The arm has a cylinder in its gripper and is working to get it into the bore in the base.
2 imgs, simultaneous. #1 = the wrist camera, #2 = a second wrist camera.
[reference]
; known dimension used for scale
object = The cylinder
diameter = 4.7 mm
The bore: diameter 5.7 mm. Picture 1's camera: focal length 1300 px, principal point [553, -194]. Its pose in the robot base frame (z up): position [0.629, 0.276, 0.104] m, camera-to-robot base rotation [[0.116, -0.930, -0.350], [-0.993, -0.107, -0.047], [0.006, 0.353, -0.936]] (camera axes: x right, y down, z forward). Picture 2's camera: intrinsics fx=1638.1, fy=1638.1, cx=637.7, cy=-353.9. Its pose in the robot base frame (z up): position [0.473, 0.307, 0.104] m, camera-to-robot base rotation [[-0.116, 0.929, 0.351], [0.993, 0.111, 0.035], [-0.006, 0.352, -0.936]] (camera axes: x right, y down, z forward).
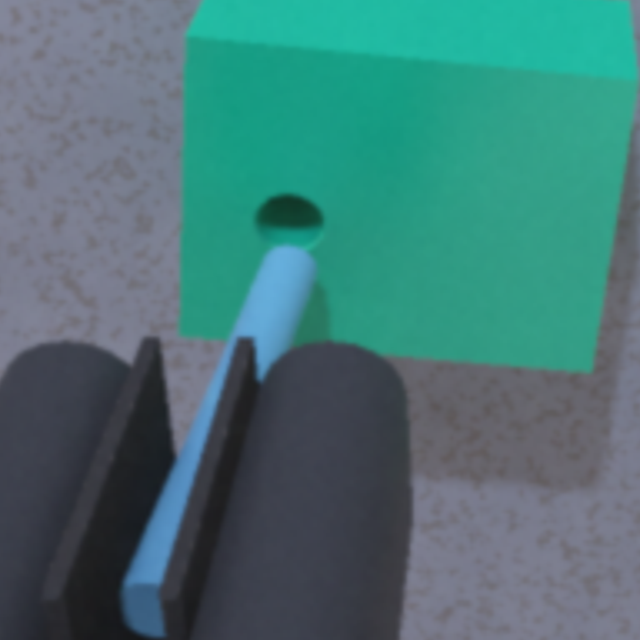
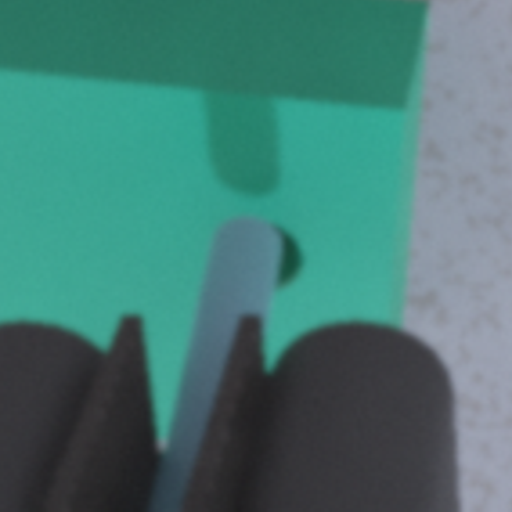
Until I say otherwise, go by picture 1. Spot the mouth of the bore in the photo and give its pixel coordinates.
[289, 223]

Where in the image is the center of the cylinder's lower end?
[290, 268]

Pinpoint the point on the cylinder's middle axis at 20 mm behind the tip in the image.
[211, 464]

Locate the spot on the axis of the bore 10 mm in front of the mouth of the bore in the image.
[266, 307]

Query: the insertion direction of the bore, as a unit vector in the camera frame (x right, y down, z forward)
[-0.01, -0.35, 0.94]

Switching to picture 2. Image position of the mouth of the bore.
[260, 257]

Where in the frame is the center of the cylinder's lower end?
[246, 244]

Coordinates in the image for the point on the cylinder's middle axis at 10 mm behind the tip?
[224, 356]

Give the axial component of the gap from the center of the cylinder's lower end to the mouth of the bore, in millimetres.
2.1

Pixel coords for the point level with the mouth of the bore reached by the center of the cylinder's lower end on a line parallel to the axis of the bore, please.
[253, 223]

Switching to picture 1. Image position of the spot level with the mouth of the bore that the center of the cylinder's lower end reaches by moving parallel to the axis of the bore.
[294, 251]

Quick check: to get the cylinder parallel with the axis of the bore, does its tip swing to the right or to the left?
Left

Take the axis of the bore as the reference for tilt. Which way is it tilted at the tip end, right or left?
right

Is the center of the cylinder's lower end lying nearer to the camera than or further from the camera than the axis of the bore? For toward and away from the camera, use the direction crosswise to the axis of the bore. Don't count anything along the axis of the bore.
Further

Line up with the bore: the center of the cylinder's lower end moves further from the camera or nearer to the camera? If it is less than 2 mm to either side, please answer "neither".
Nearer
